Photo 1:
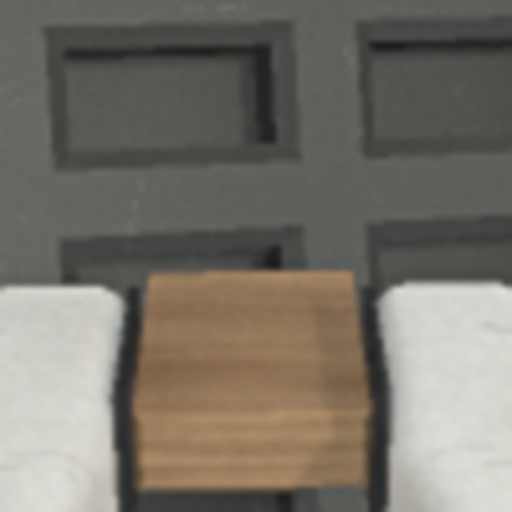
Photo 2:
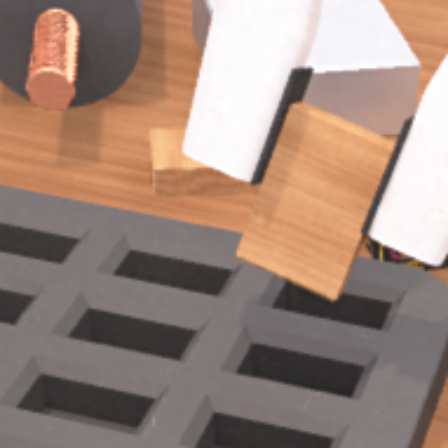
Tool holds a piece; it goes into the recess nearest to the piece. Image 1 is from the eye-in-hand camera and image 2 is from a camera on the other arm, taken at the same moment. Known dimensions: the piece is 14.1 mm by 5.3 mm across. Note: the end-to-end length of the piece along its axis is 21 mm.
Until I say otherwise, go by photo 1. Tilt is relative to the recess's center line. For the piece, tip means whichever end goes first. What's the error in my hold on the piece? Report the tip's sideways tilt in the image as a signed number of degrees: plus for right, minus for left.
12°

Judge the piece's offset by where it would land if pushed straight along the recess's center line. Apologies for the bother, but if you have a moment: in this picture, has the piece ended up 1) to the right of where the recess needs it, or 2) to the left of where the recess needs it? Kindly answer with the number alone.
1

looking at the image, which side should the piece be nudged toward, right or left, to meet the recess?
left

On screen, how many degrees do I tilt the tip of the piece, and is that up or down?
24°, down

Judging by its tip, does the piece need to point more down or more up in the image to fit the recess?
down

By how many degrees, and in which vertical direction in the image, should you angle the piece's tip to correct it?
24° down
